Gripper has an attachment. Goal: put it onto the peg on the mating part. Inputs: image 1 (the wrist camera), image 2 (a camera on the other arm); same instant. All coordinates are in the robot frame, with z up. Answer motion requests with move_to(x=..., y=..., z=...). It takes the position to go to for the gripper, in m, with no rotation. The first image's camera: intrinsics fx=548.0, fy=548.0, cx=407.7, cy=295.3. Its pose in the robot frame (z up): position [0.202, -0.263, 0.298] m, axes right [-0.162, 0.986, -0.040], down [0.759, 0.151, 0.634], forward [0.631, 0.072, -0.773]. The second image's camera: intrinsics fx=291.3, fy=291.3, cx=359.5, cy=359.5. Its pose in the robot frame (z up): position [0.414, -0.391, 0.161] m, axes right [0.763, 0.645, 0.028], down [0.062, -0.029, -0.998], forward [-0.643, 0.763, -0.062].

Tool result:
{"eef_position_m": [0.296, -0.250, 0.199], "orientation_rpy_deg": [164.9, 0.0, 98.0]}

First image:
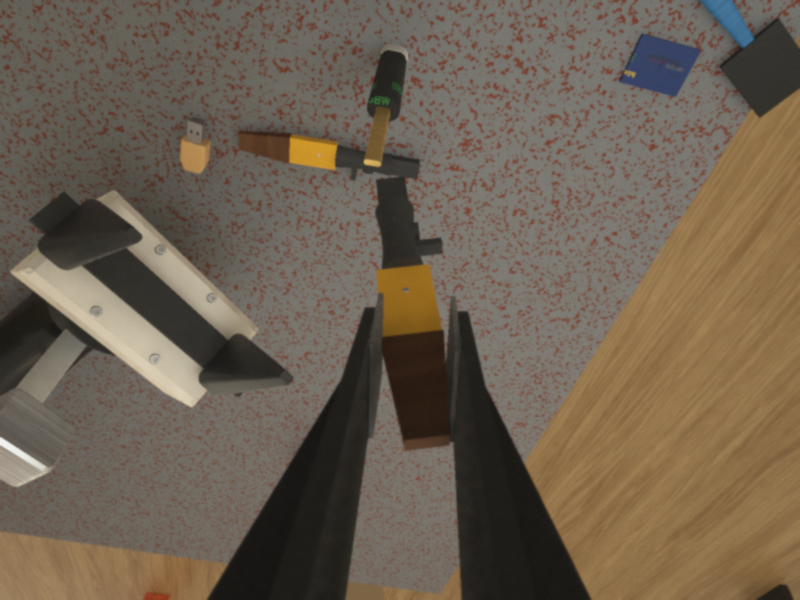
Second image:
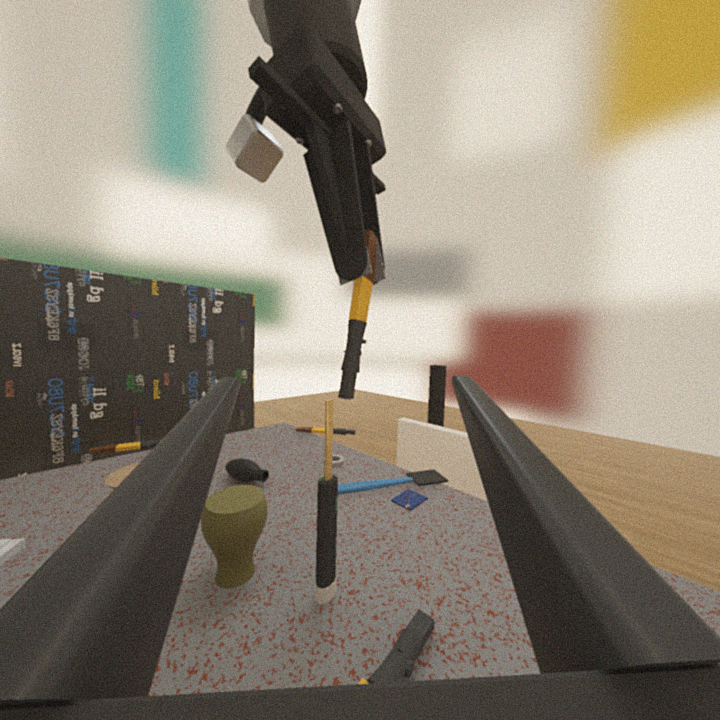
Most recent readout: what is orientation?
[164.9, 0.0, 98.0]
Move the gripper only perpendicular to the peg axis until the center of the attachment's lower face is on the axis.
move_to(x=0.290, y=-0.257, z=0.199)
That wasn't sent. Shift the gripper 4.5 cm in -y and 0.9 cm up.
move_to(x=0.296, y=-0.295, z=0.208)
